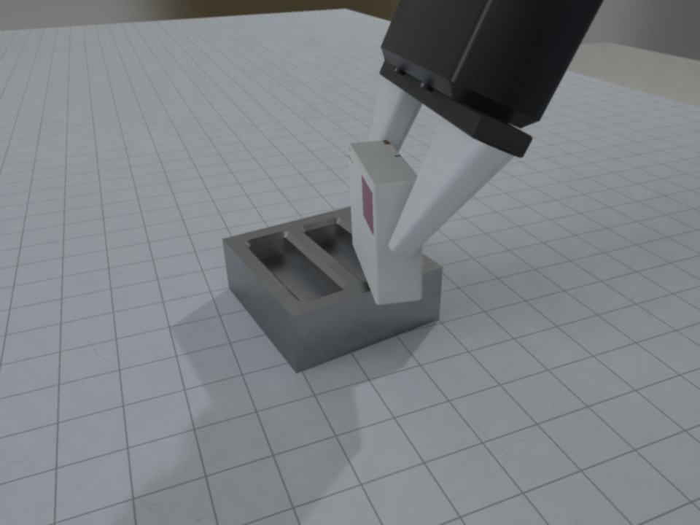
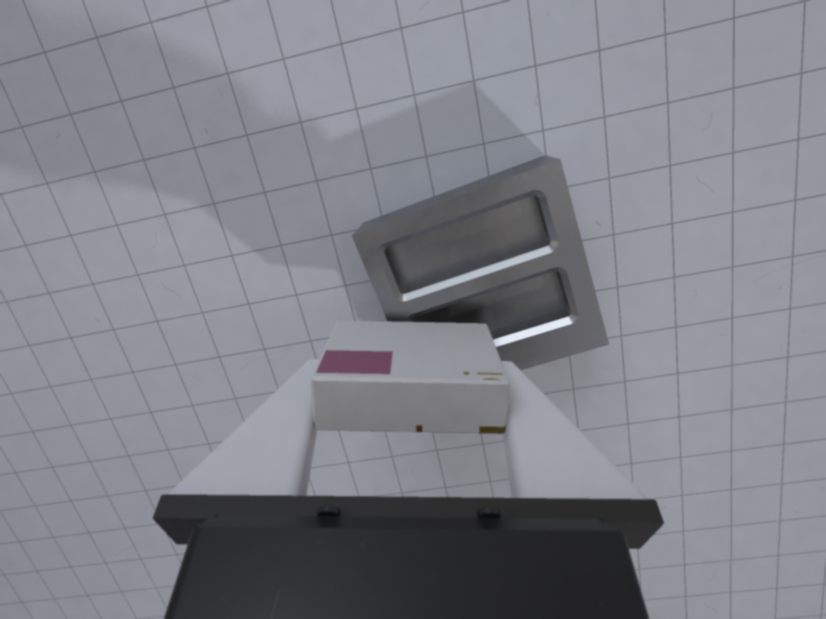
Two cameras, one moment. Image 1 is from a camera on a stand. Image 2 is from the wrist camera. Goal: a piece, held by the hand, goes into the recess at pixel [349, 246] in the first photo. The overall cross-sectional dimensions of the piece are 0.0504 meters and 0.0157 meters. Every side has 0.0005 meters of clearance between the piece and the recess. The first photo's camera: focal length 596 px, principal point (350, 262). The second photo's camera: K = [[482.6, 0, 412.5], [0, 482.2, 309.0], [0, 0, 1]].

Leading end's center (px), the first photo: (384, 270)
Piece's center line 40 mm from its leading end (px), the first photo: (381, 165)
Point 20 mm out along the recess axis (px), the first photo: (348, 201)
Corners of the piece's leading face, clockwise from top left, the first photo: (354, 245), (389, 241), (420, 300), (378, 305)
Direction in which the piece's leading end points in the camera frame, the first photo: [0.05, 0.90, 0.44]
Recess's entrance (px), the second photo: (490, 318)
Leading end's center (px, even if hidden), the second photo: (411, 343)
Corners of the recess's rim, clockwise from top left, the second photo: (409, 320), (560, 271), (573, 317), (426, 362)
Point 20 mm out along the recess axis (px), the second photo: (496, 343)
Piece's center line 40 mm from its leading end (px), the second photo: (409, 403)
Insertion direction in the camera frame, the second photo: [0.07, -0.35, 0.94]
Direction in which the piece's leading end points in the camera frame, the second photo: [0.01, -0.33, 0.95]
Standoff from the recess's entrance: 2.8 mm
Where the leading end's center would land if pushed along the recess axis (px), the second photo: (412, 339)
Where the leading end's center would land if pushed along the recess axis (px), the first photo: (384, 276)
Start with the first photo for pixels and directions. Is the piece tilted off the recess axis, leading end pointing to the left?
No
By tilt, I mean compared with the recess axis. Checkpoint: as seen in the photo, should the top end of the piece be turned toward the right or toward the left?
right
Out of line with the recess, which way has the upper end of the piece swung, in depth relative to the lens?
Away from the lens
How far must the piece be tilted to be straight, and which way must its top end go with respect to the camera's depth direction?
3 degrees, top end toward the camera
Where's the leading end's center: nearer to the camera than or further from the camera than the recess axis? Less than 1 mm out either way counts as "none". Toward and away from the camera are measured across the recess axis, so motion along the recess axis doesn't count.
Nearer
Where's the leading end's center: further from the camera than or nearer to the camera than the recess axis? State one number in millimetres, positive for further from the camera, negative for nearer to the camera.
-24.2
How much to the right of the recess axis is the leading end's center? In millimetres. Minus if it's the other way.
13.3
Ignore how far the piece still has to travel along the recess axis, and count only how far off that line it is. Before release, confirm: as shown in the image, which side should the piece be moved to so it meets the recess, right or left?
Left
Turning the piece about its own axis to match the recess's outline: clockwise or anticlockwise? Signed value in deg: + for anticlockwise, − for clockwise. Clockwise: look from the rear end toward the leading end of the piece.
22
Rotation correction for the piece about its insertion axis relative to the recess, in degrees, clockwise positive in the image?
-22
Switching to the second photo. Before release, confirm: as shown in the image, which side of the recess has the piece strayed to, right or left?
Left
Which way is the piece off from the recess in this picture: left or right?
left
